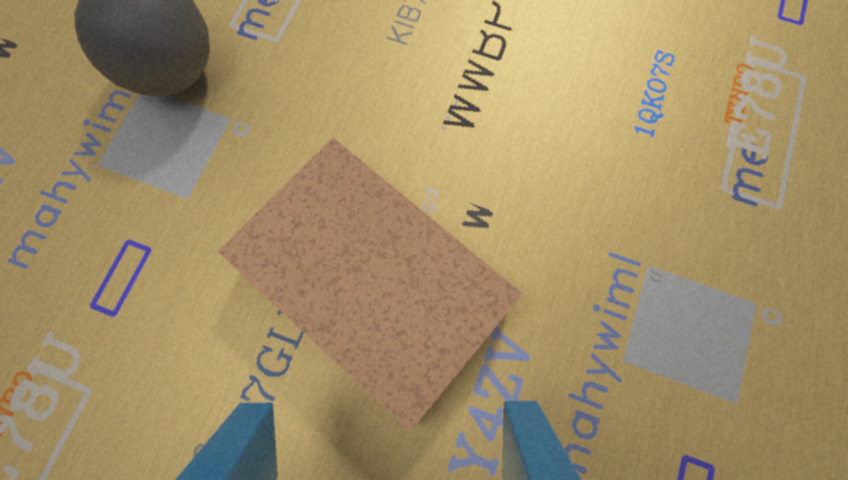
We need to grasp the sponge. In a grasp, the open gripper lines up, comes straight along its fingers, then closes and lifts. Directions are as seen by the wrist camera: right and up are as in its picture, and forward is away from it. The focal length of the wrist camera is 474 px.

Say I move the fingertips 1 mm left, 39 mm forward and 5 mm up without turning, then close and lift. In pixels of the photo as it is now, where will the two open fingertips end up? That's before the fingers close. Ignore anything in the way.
(305, 381) and (481, 380)

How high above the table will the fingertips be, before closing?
14 mm

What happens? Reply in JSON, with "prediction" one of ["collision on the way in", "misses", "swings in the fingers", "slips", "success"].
{"prediction": "slips"}

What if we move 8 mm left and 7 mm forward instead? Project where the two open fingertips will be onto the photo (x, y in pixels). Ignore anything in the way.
(255, 430) and (471, 429)
